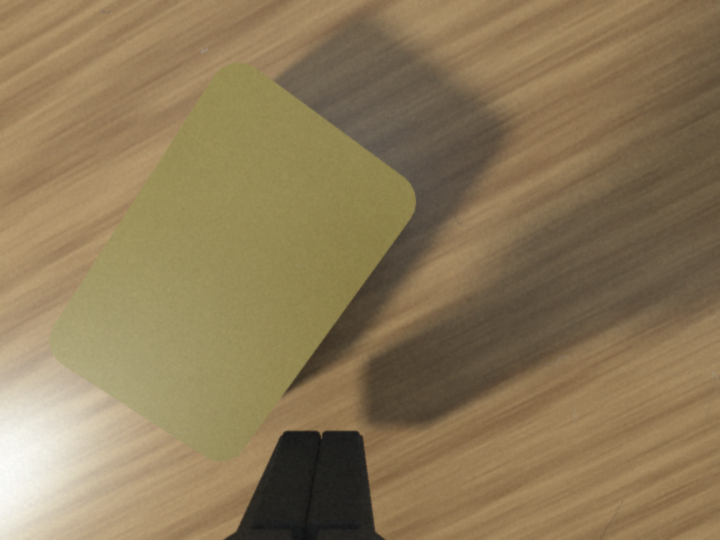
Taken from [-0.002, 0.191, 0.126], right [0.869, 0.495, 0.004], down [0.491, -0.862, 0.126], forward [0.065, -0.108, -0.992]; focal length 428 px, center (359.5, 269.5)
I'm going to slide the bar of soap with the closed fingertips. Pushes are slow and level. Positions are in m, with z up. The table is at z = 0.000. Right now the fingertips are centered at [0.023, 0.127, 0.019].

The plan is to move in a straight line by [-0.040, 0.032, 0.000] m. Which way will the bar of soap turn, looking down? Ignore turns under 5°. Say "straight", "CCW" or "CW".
CW

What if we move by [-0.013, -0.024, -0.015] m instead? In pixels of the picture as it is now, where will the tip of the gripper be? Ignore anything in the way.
[252, 482]

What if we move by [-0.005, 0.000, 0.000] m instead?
[304, 460]

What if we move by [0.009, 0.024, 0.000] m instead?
[396, 412]

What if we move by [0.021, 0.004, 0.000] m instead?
[396, 492]

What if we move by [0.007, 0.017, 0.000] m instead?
[377, 428]
